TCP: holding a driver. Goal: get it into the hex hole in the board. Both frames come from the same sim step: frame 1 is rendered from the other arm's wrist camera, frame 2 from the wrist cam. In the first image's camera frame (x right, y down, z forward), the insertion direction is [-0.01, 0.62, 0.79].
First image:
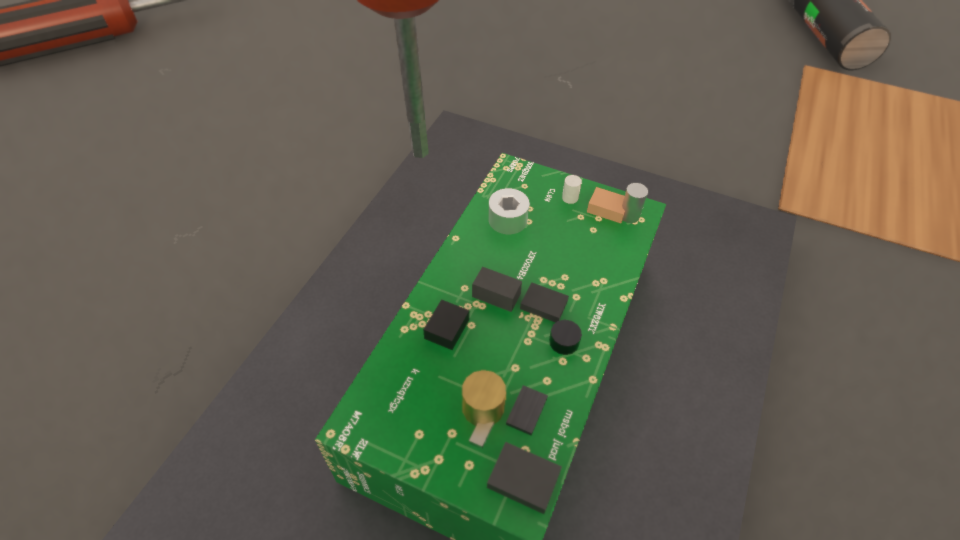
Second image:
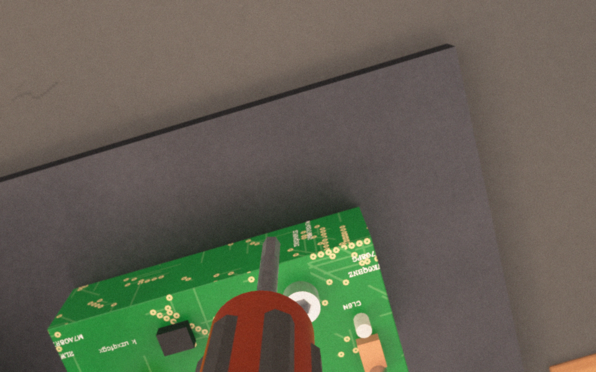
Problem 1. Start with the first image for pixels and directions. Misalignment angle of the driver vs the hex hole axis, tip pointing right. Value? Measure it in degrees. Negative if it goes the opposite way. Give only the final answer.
+1.3

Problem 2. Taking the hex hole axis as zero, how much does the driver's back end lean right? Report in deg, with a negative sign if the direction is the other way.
-1.3

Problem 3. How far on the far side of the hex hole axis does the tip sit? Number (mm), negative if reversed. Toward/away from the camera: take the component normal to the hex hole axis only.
+8

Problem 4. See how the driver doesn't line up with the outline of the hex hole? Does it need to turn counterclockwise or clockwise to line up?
counterclockwise

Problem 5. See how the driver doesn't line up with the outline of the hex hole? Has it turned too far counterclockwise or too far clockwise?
clockwise

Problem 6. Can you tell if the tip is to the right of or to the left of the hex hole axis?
Left

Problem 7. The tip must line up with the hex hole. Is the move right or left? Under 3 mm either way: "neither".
Right

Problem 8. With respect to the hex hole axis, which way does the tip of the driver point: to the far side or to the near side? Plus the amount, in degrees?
1.9° to the far side

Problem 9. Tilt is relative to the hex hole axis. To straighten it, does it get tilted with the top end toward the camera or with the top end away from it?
Top away
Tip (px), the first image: (420, 153)
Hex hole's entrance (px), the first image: (509, 202)
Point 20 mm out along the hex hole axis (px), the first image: (514, 131)
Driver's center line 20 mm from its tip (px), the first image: (411, 77)
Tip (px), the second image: (271, 243)
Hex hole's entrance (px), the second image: (301, 308)
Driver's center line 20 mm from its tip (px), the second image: (267, 284)
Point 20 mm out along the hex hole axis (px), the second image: (306, 354)
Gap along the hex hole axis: 7 mm
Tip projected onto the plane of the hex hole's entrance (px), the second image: (271, 231)
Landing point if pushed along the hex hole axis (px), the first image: (422, 177)

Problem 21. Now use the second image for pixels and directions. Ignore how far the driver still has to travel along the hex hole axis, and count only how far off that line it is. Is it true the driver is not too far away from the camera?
Yes

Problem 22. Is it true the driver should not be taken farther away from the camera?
No
